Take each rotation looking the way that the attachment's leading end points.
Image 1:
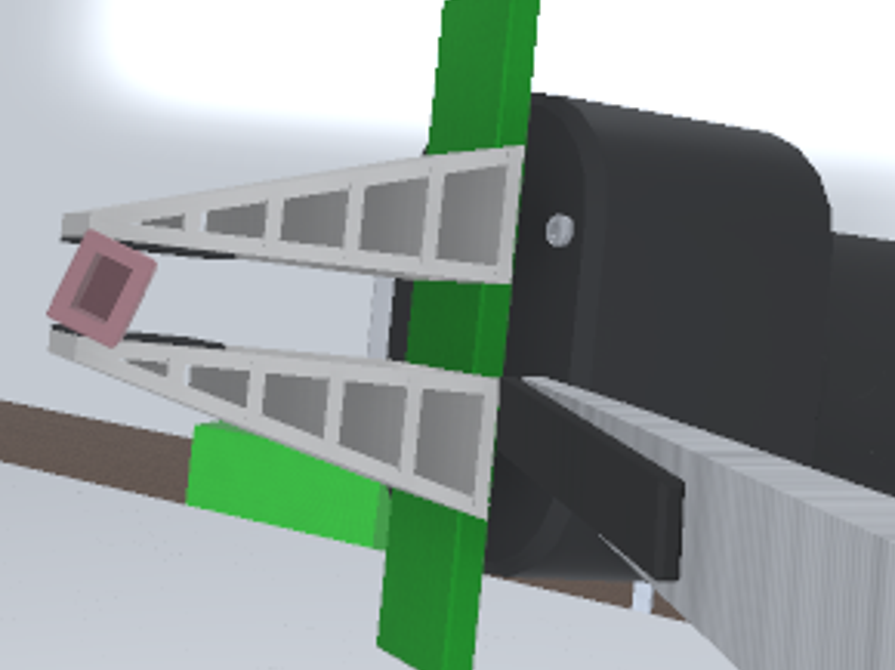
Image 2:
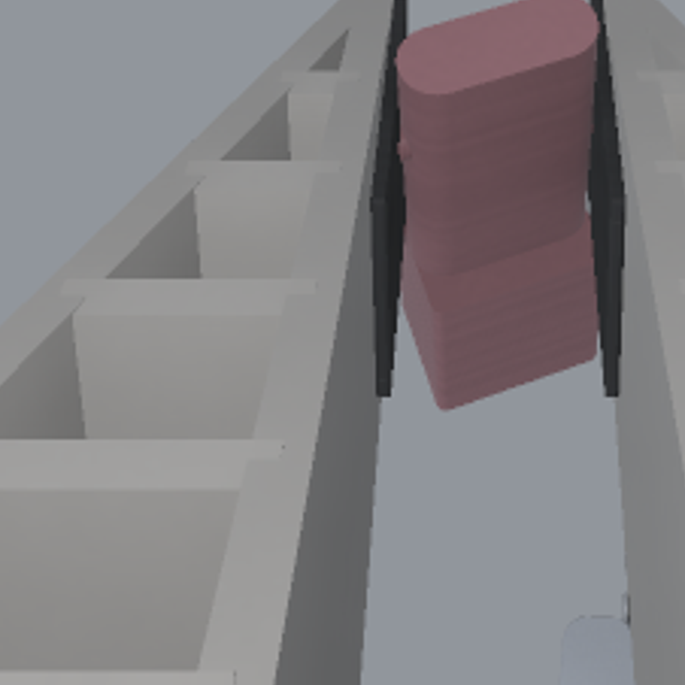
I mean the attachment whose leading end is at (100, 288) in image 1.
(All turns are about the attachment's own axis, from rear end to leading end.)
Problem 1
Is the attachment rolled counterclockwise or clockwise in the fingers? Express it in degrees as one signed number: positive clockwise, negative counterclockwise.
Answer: -20
